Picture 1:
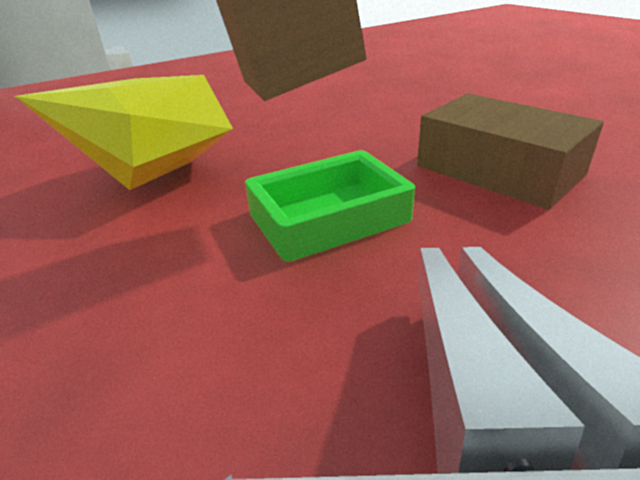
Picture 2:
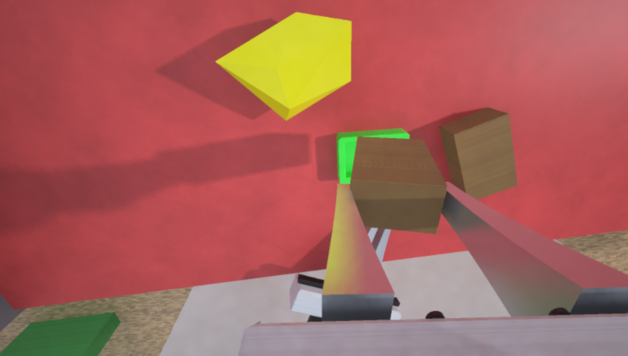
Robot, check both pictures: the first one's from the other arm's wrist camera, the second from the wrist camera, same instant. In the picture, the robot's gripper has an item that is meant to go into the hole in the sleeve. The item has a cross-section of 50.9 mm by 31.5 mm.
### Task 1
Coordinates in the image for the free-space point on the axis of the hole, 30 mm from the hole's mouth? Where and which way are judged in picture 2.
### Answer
(380, 171)
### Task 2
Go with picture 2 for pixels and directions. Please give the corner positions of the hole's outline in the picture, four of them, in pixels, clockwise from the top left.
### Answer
(345, 144), (402, 140), (400, 174), (346, 178)
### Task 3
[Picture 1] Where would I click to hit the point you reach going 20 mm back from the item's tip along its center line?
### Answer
(292, 27)
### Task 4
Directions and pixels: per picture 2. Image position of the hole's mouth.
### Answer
(373, 159)
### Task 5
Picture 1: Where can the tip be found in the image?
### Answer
(303, 71)
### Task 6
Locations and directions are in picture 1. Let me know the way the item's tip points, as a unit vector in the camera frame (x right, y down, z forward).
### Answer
[0.23, 0.73, 0.64]
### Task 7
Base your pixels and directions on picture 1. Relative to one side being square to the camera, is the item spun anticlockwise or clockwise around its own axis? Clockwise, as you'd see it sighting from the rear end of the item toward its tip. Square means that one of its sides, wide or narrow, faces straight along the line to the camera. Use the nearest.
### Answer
anticlockwise
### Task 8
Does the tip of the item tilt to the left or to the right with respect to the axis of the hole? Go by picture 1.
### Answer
right
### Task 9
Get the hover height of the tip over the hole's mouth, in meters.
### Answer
0.0483
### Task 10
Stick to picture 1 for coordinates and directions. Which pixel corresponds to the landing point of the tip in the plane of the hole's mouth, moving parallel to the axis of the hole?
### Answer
(309, 165)
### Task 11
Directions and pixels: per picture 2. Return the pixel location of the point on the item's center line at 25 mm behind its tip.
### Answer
(388, 168)
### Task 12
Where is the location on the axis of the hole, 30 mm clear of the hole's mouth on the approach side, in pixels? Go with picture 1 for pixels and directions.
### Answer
(325, 124)
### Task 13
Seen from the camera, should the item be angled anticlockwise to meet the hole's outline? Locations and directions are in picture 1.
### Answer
Yes
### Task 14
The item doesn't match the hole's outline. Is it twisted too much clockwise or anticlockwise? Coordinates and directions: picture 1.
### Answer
clockwise
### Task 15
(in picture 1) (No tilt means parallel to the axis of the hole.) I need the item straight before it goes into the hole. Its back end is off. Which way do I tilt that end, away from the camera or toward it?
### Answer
Away from the camera.
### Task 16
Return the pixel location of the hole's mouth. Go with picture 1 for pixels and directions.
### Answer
(327, 182)
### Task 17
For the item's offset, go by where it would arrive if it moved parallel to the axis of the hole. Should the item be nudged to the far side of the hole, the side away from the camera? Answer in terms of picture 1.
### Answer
No
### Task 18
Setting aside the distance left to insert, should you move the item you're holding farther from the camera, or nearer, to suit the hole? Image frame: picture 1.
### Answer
Nearer
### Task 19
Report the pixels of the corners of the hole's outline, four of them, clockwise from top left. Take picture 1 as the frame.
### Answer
(260, 181), (358, 156), (397, 184), (289, 215)
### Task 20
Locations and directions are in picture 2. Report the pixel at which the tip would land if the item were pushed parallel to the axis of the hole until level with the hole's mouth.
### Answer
(374, 139)
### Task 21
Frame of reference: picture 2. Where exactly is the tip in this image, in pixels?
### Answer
(387, 155)
